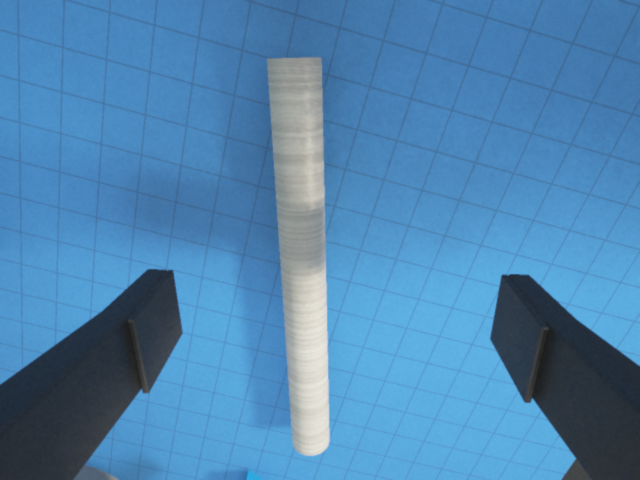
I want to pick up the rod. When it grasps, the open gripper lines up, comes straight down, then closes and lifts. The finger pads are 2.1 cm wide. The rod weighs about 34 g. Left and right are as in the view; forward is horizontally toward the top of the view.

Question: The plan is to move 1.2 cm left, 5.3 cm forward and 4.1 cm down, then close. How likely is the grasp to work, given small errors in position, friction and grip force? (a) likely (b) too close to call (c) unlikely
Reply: a
